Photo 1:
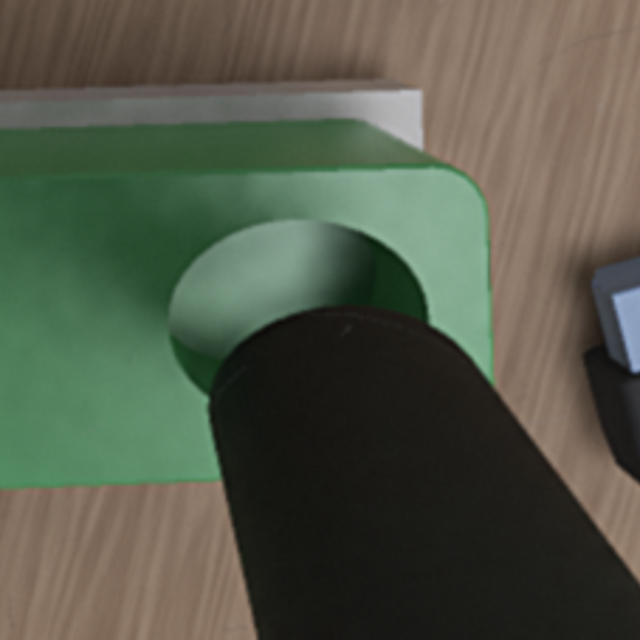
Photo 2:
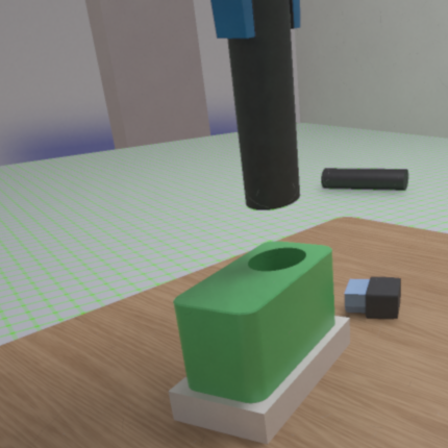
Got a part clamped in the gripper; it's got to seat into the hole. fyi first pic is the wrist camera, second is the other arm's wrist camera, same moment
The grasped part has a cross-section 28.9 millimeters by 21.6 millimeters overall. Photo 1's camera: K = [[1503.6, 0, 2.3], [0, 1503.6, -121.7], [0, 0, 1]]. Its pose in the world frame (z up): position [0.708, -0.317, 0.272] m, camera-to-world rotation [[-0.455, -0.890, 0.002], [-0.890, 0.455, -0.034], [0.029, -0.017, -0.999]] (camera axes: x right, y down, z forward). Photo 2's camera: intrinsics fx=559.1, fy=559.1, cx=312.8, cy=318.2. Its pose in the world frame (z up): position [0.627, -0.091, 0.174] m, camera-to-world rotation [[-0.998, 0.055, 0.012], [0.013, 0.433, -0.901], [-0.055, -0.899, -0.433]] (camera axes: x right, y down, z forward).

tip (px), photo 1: x=348, y=408
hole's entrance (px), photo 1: x=299, y=321
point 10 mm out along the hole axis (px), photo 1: x=318, y=346
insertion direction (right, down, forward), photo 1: [-0.03, 0.02, 1.00]
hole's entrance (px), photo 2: x=277, y=258
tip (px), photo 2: x=273, y=198
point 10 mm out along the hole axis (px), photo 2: x=275, y=237
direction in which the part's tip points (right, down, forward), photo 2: [0.04, 0.86, 0.52]
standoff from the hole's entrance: 27.6 mm
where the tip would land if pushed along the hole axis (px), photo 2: x=278, y=259
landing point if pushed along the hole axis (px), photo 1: x=289, y=332

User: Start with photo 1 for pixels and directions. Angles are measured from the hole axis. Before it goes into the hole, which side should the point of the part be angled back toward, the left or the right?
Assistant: It should be angled back toward the left.

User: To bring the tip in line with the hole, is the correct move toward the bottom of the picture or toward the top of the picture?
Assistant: up

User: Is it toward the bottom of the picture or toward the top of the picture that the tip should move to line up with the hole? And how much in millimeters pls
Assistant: 1.3 mm up

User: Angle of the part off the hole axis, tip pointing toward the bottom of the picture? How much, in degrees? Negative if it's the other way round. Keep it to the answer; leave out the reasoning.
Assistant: -3

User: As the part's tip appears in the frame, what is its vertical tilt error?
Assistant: Tip tilted up

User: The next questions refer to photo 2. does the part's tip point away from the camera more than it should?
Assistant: yes

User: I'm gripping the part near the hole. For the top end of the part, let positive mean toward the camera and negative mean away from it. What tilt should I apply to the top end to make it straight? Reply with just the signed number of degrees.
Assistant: -5
